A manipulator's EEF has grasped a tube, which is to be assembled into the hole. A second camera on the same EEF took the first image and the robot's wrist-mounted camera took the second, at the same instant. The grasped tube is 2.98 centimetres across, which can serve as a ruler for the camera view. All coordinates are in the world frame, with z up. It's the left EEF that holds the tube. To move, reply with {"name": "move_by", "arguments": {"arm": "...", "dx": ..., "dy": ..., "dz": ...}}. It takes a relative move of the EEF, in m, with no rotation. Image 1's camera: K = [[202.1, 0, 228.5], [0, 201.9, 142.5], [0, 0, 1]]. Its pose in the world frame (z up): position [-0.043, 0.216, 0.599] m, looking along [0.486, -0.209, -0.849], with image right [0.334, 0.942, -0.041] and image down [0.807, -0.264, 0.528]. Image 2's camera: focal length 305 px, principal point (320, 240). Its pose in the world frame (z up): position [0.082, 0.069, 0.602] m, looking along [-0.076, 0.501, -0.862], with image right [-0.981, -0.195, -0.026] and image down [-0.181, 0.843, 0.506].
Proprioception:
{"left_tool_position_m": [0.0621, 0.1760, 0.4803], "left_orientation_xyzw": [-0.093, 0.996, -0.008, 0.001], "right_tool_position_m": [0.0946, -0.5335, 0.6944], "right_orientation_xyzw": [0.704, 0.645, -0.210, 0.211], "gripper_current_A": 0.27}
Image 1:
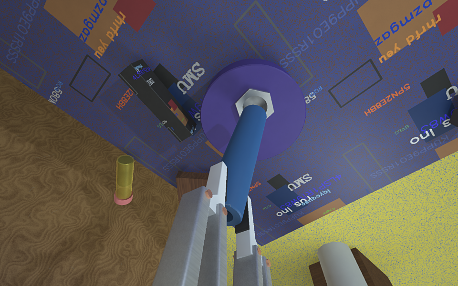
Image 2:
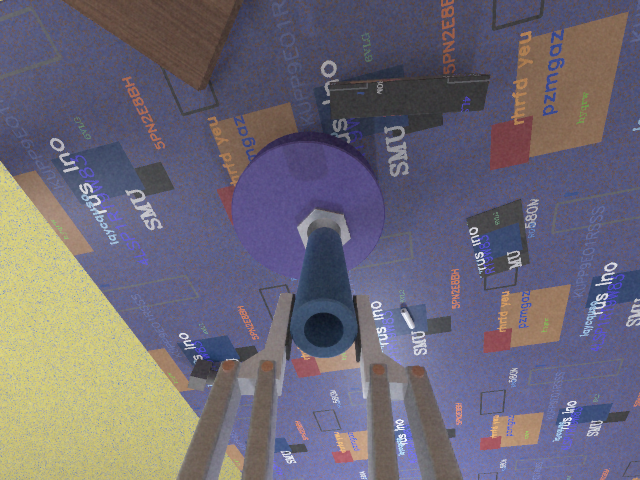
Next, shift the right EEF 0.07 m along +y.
{"name": "move_by", "arguments": {"arm": "right", "dx": 0.0000, "dy": 0.0700, "dz": 0.0000}}
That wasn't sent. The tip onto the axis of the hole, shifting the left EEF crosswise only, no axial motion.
{"name": "move_by", "arguments": {"arm": "left", "dx": 0.0003, "dy": 0.0027, "dz": 0.0000}}
